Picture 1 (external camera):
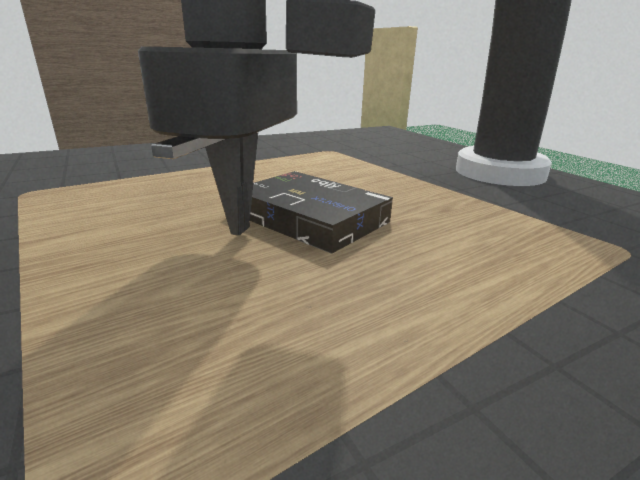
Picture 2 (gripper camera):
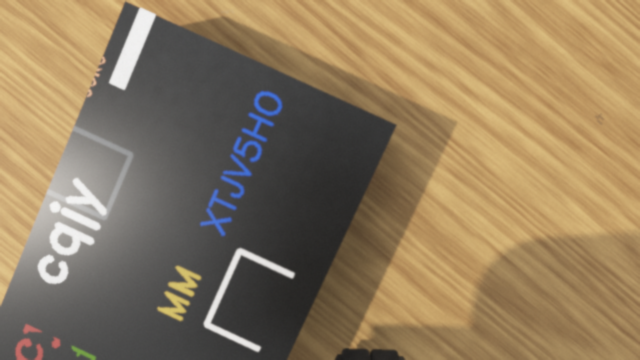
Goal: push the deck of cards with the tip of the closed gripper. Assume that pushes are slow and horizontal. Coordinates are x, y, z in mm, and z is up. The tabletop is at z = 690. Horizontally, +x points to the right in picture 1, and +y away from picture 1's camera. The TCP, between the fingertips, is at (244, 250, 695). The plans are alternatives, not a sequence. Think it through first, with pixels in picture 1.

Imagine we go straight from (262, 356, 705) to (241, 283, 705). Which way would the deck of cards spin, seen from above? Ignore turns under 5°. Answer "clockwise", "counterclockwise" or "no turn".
Center of mass: (310, 205)
Path: (281, 171) to (243, 198)
Looking along the push, its line passes 46 mm right of the center of mass.
Pushing on the right turns it counterclockwise.
Answer: counterclockwise

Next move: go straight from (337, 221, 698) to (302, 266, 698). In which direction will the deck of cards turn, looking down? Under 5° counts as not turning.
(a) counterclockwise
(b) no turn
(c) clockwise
Center of mass: (310, 205)
Path: (389, 247) to (328, 218)
Looking along the push, its line passes 2 mm left of the center of mass.
That leaves almost no lever to turn it.
Answer: b
